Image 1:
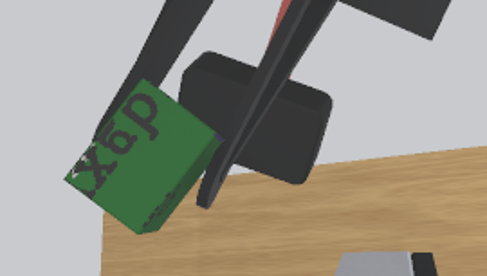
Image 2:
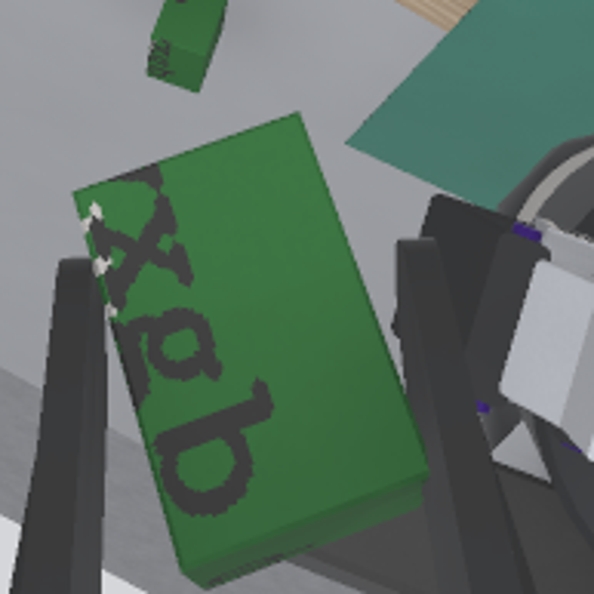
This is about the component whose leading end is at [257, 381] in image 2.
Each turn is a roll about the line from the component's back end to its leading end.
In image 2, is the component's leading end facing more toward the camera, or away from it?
Away
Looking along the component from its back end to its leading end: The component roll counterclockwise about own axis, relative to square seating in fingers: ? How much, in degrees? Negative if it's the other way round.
16
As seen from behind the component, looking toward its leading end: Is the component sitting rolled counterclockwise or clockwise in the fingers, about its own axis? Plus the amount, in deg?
Counterclockwise, 16°
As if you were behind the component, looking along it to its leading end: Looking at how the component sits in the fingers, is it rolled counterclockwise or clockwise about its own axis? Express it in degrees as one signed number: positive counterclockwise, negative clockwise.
16
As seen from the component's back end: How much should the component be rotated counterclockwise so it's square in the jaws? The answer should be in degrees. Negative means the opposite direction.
-16
